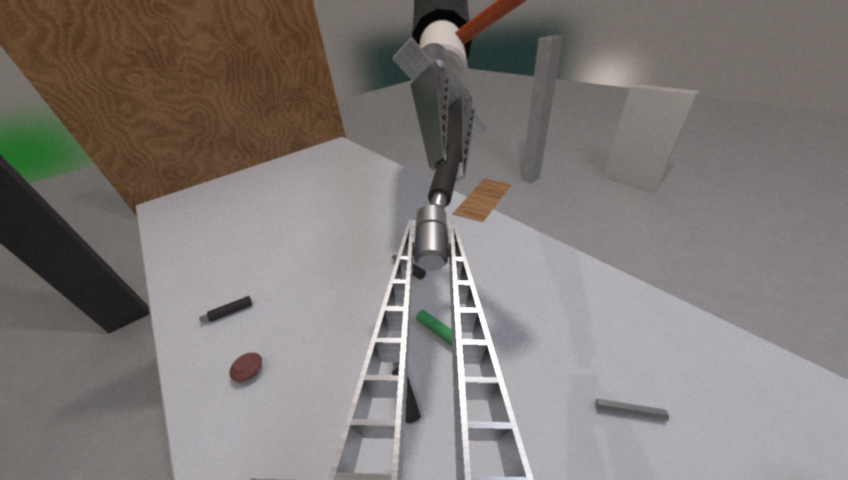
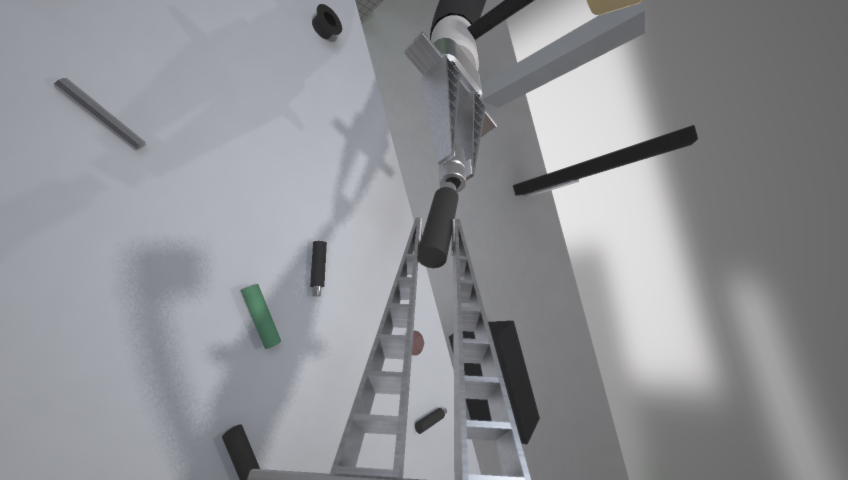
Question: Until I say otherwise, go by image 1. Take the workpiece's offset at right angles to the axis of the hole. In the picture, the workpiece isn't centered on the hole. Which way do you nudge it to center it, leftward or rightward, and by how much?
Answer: Leftward, 2.8 mm
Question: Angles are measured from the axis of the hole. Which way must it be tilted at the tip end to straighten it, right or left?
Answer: right
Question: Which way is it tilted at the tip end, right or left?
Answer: left
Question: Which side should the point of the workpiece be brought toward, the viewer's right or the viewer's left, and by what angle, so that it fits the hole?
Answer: The viewer's right, 10.4°
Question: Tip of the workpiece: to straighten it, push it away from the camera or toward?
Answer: Away
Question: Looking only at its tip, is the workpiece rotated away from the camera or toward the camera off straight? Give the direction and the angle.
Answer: Toward the camera, 1.9°
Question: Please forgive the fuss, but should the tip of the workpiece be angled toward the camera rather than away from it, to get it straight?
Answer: No
